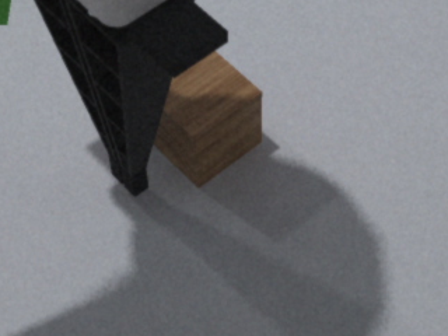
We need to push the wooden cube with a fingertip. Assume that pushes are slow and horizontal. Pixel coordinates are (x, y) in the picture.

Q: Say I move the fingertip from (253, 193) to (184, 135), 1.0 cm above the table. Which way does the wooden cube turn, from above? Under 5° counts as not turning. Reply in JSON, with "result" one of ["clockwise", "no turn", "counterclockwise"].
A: {"result": "clockwise"}
